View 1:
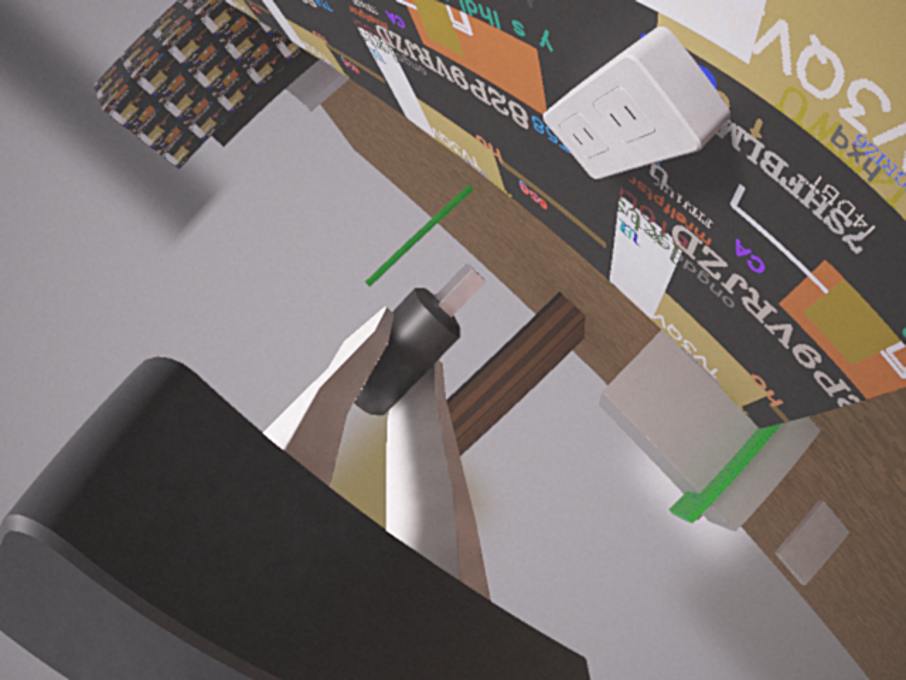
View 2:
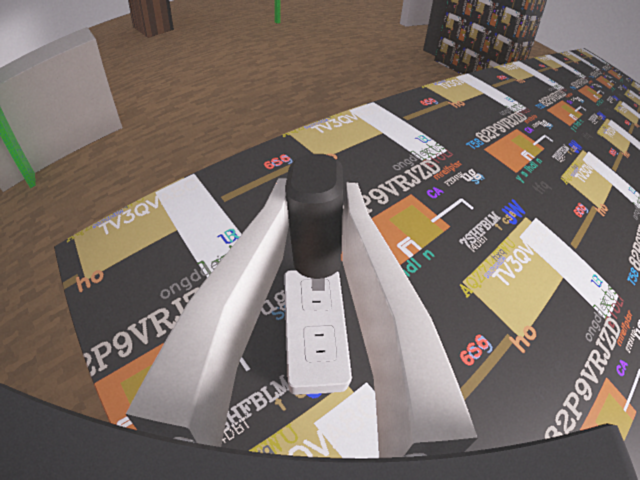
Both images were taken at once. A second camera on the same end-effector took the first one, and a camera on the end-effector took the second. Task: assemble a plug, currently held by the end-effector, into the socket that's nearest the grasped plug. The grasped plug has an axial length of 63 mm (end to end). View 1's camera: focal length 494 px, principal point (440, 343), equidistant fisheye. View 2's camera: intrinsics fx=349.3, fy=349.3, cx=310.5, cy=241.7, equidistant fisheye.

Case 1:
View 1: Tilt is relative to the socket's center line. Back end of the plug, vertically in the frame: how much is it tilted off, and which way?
3°, down

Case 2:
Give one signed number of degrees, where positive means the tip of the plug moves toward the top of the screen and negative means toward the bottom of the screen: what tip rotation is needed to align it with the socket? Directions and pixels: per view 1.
-3

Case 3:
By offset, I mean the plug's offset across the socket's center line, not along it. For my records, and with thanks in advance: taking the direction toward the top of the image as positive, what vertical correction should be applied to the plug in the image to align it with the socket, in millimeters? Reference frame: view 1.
+5.4 mm

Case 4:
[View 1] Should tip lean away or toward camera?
away

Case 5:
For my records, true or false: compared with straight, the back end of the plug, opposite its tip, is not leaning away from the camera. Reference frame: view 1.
False

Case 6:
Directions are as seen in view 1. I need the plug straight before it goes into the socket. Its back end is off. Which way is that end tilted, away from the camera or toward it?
Away from the camera.
